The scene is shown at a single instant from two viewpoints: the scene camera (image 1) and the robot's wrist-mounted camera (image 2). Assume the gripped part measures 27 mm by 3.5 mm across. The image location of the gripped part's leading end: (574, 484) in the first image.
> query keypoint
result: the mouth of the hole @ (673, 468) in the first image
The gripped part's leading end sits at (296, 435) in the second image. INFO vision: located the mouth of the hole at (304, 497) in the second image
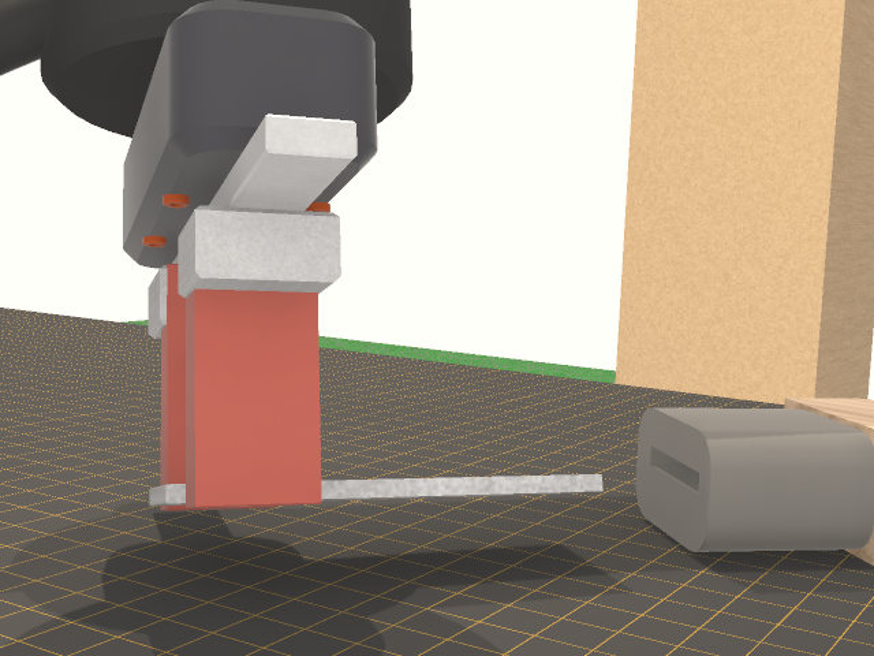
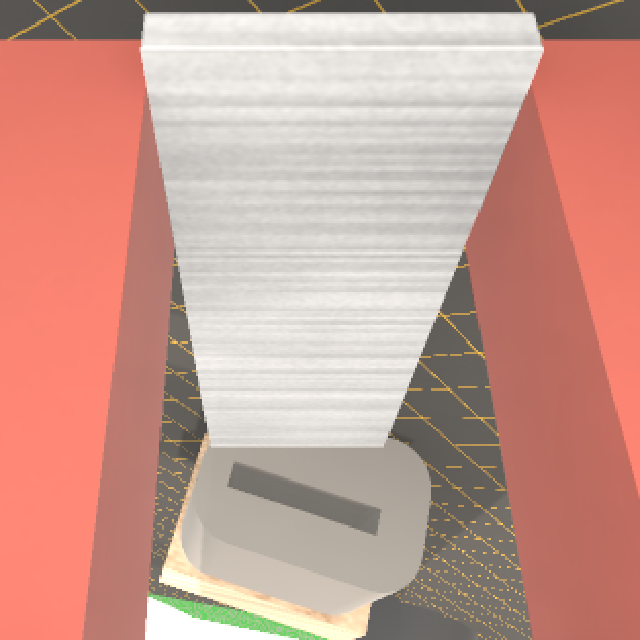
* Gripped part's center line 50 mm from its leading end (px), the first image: (350, 490)
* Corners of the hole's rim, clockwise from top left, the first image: (651, 445), (699, 472), (698, 494), (650, 464)
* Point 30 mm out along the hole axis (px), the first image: (545, 468)
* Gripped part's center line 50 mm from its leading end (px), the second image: (312, 289)
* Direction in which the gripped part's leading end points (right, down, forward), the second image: [0.00, 0.59, 0.81]
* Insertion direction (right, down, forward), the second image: [-0.14, 0.57, 0.81]
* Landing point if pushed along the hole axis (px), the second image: (272, 475)
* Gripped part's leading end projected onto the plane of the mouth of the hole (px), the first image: (684, 484)
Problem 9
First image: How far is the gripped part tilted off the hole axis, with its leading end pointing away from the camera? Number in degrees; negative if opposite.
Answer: 8
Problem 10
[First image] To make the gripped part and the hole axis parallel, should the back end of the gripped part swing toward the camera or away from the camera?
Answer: Away
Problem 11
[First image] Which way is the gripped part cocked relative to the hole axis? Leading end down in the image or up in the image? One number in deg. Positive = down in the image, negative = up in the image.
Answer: -1
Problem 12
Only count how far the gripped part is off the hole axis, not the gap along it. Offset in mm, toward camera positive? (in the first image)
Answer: 6 mm
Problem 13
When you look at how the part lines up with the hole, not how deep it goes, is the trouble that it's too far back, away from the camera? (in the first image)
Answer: No
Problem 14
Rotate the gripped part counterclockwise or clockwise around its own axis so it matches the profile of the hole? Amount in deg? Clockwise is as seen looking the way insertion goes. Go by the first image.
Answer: Clockwise, 15 deg
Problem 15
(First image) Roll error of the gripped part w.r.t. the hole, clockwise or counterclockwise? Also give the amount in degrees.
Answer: Counterclockwise, 15 deg
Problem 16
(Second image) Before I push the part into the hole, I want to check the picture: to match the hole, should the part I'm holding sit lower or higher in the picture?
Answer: lower
